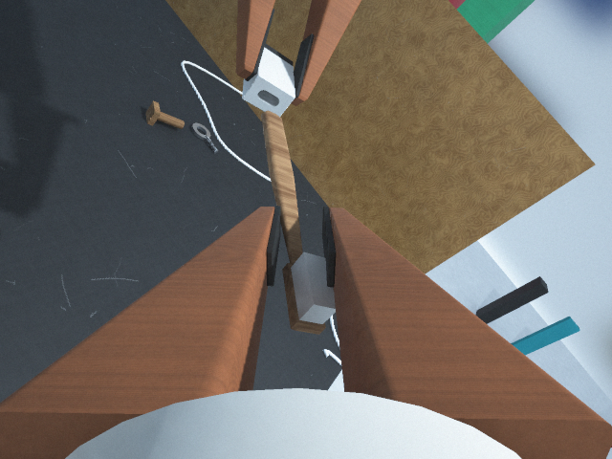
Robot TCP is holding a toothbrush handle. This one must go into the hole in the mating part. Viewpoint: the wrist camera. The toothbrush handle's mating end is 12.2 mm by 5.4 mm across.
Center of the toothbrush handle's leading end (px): (271, 114)
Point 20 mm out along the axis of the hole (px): (268, 118)
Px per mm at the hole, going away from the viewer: 1.5
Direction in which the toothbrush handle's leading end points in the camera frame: [-0.15, -0.71, 0.69]
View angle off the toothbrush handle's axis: 30°
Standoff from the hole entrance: 17.4 mm
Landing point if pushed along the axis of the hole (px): (271, 97)
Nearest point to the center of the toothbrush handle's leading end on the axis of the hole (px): (268, 115)
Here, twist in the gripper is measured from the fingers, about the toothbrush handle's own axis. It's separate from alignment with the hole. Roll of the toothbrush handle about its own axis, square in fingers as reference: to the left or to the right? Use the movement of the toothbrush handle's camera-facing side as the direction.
Right
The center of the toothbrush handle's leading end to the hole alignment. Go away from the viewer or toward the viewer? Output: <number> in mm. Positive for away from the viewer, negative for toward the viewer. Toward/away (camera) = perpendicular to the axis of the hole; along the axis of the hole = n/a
0.9
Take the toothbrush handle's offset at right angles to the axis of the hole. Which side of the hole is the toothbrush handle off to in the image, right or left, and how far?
Right, 1.4 mm
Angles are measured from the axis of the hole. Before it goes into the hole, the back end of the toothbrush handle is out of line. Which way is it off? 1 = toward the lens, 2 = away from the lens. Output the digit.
1
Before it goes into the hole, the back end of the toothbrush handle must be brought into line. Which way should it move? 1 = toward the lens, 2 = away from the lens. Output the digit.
2
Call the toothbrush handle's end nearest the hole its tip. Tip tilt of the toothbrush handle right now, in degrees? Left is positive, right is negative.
+5°
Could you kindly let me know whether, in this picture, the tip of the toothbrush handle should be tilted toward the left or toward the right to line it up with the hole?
The tip should be tilted toward the right.
